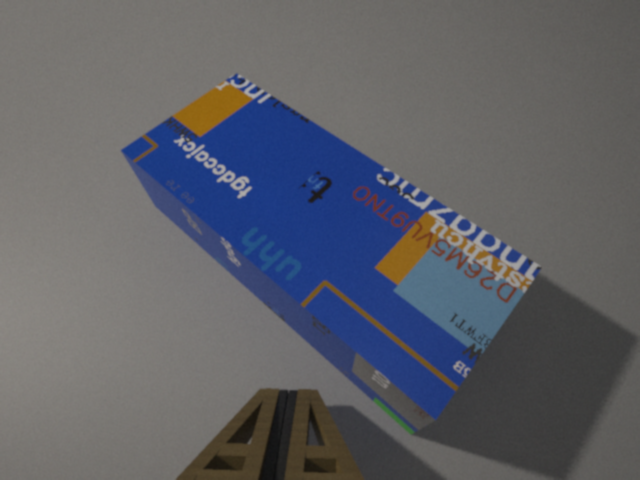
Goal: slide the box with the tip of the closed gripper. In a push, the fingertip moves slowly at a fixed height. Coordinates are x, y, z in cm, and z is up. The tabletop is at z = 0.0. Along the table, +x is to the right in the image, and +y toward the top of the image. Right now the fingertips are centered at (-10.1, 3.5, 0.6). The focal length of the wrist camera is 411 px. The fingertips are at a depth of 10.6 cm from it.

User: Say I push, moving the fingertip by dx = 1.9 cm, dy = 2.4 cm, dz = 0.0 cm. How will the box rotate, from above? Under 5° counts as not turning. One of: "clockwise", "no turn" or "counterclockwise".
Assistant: counterclockwise

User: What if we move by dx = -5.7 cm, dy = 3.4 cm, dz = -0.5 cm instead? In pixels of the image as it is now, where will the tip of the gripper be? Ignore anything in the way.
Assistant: (111, 284)

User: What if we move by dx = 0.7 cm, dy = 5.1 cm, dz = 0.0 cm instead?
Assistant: (317, 227)

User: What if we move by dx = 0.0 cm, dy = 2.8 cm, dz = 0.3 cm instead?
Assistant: (291, 290)

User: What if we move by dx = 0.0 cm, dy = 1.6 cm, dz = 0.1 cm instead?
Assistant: (290, 334)

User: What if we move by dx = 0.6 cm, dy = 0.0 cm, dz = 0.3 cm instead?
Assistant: (310, 394)

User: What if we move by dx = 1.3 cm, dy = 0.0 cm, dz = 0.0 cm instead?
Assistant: (337, 396)
